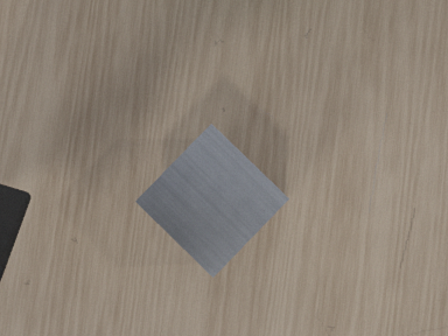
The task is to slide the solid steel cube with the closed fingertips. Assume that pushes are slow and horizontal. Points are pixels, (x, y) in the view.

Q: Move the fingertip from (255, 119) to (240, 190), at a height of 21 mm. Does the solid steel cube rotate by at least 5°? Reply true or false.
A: true

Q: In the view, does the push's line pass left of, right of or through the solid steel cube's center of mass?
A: Right of it

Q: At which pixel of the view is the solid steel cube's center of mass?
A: (219, 200)
